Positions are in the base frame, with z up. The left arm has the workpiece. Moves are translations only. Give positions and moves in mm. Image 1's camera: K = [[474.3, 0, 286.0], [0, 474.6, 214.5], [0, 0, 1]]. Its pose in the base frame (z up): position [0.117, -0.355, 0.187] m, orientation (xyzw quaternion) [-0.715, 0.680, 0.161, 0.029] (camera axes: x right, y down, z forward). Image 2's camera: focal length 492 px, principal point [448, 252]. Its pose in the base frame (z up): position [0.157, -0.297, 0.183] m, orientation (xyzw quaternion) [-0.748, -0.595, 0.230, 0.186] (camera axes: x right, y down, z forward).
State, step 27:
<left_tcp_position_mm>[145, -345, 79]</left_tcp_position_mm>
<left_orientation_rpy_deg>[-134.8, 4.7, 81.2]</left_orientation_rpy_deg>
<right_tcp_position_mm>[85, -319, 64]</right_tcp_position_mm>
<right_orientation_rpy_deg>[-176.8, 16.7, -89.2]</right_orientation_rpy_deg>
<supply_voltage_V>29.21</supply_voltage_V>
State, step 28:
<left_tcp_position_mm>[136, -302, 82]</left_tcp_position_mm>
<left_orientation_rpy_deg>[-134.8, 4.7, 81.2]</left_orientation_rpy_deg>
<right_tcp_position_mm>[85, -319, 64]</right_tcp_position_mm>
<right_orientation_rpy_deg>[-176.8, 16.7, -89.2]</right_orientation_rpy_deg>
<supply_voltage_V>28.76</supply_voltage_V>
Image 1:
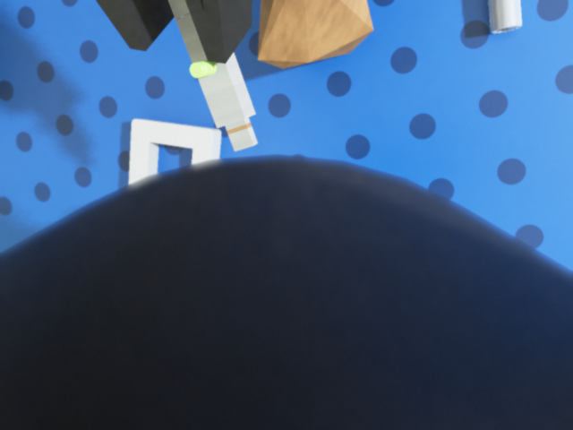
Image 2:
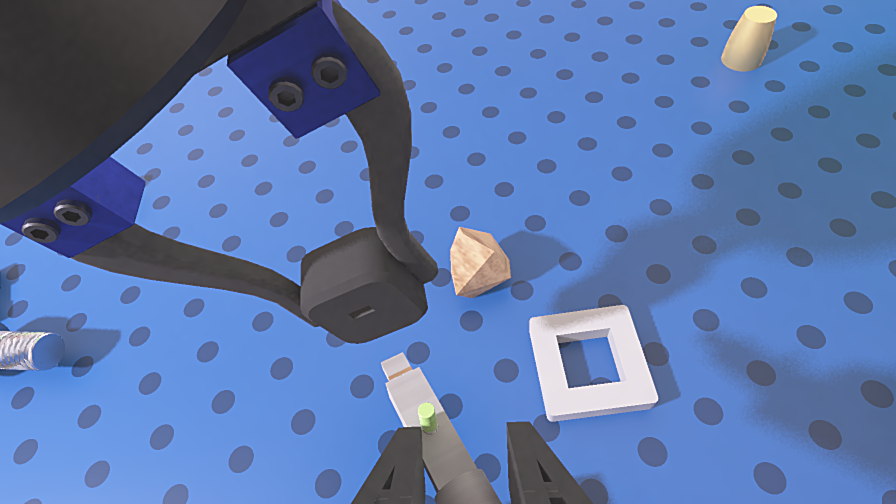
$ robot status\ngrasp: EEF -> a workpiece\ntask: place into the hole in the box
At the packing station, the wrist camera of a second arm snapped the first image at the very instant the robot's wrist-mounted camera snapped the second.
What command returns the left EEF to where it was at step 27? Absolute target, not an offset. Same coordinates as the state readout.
[145, -345, 79]
